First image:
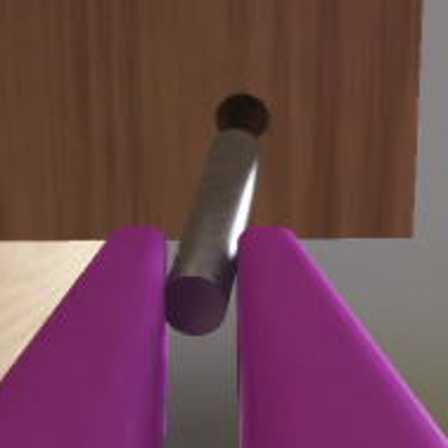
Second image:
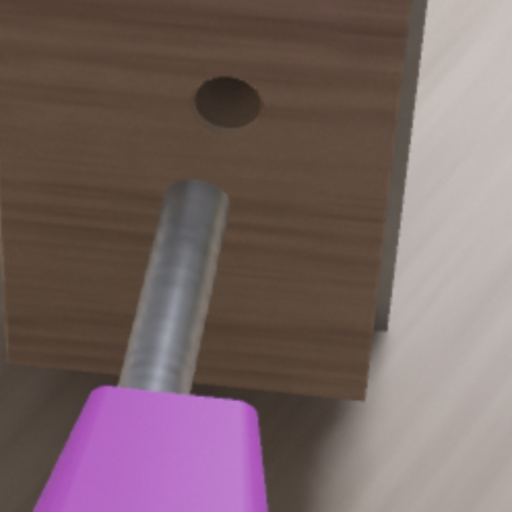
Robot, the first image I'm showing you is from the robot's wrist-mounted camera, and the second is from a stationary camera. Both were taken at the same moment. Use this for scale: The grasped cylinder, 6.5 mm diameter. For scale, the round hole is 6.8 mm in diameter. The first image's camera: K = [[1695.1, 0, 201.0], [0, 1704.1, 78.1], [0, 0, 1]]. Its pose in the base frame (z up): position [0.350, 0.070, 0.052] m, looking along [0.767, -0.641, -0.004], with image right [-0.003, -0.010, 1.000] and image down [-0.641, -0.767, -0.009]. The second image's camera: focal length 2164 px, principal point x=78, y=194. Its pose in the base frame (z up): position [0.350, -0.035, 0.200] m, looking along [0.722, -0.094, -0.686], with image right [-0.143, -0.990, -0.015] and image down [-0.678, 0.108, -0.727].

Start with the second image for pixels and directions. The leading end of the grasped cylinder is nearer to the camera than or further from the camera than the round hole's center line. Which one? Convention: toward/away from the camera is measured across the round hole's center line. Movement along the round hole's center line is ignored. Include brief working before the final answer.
The second image: leading end at x=197, y=201, round hole at x=227, y=106
The first image: leading end at x=235, y=154, round hole at x=242, y=120
Let g be the gap along the axis, d the offset away from the second image's camera, and s the offset to the right in the second image
s ≈ -1.4 mm
In the second image it looks 9.6 mm out along the axis: 0.66 g + 0.75 d = 9.6
In the first image it looks -1.0 mm across the axis (right is positive): -0.99 d - 0.14 s = -1.0
Solving: g = 13.2 mm, d = 1.2 mm
Answer: Further
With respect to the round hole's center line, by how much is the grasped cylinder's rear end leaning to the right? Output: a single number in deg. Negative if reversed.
-3
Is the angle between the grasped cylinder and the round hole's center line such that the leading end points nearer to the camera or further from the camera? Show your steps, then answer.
If it were straight, the grasped cylinder would be seen about 44° from end-on
It's seen about 51° from end-on
Its rear end leans 51 - 44 = 7° further from the camera, so its leading end points nearer to the camera
Answer: Nearer
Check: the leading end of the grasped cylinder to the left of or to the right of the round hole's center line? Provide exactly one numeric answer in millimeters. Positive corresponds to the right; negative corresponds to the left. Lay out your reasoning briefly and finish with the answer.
Leading end at x=197, y=201, round hole at x=227, y=106
Gap along the axis ≈ 13.3 mm
Pushed straight in, it lands at x=212, y=112
Its miss has a component of 13.5 px to the left
Scale that way ≈ 9.85 px/mm
Offset = 13.5 / 9.85 = 1.4 mm
Answer: -1.4
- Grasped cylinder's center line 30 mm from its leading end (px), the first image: x=205, y=264
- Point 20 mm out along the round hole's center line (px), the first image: x=245, y=191
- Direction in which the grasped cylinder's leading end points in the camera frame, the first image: [0.12, -0.33, 0.94]
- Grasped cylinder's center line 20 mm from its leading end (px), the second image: x=159, y=366
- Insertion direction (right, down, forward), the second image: [0.16, -0.68, 0.72]
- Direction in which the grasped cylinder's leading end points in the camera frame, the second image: [0.21, -0.76, 0.62]
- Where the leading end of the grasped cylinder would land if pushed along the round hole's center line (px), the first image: x=233, y=109
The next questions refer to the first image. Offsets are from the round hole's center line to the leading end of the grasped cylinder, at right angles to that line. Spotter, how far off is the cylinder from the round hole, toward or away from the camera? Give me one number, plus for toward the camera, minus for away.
+1.5 mm
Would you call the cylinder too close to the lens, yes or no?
Yes
